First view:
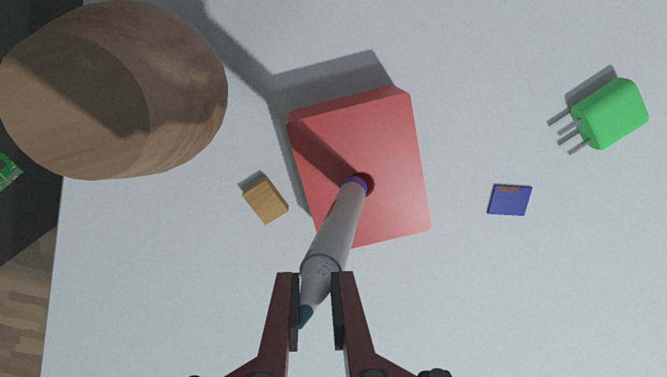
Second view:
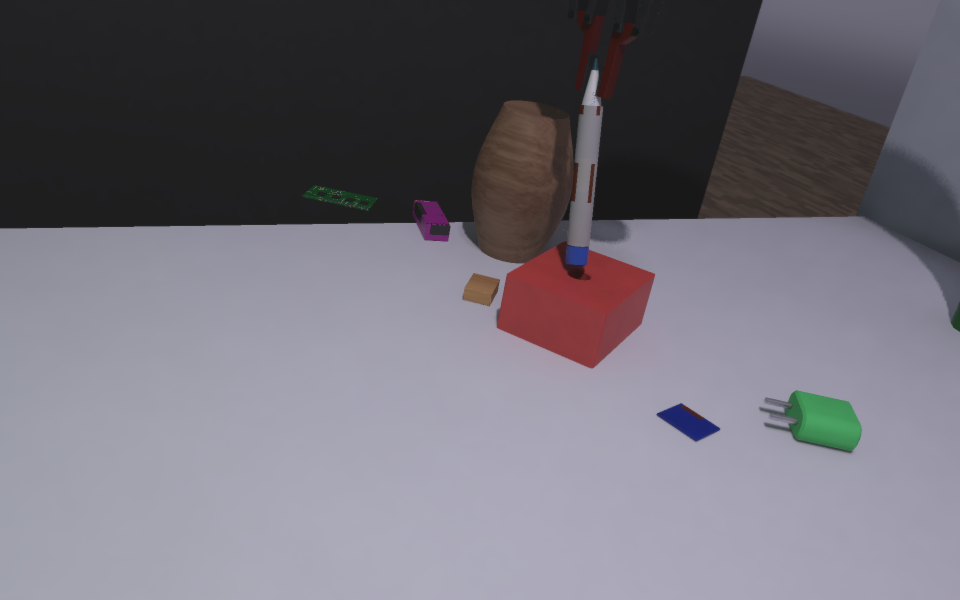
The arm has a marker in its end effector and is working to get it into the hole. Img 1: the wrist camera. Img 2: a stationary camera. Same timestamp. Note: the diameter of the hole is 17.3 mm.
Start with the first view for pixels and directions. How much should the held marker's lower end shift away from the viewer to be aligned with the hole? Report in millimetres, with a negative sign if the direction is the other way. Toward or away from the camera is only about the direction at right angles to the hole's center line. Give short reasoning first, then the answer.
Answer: The first view: leading end at [354, 188], hole at [360, 185]
The second view: leading end at [576, 264], hole at [579, 274]
Let g be the gap along the axis, d the offset away from the first view's camera, and s the offset to the right in the first view
s ≈ -4.5 mm
In the first view it looks 0.7 mm out along the axis: 0.38 g + 0.93 d + 0.02 s = 0.7
In the second view it looks 6.9 mm out along the axis: 0.92 g - 0.37 d - 0.1 s = 6.9
Solving: g = 6.3 mm, d = -1.7 mm
Final answer: 1.7

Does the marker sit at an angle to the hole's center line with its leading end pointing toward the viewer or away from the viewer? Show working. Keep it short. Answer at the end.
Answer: Leading end at [354, 188]
50 mm back along its center line: [344, 214]
If it were straight, that would be at [364, 222]
The difference has a component of 12.7 px toward the viewer
At about 1.69 px/mm, that's 12.7 / 1.69 = 7.5 mm
Its tail end leans asin(7.5 / 50) = 9° that way, so its leading end points away from the viewer
Final answer: Away

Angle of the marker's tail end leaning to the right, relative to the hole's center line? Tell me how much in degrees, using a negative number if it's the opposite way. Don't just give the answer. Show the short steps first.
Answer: Leading end at [354, 188]
50 mm back along its center line: [344, 214]
If it were straight, that would be at [364, 222]
The difference has a component of 16.9 px to the left
At about 1.88 px/mm, that's 16.9 / 1.88 = 9.0 mm
Its tail end leans asin(9.0 / 50) = 10° that way, so its leading end points to the right
Final answer: -10

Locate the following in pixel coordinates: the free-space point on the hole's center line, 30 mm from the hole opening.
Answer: [366, 202]

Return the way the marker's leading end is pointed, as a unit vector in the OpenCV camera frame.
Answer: [0.17, -0.29, 0.94]

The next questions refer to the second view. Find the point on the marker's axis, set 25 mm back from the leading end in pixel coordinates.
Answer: [579, 230]

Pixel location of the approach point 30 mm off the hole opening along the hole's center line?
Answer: [588, 237]

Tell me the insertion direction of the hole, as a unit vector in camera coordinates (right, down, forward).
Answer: [-0.16, 0.89, 0.44]

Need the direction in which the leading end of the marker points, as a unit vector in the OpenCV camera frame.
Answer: [-0.07, 0.97, 0.24]

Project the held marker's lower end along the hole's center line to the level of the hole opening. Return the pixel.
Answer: [574, 271]

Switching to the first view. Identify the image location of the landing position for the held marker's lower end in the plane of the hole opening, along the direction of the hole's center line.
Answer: [353, 184]

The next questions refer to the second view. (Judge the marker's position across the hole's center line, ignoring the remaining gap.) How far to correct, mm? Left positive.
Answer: -3.9 mm
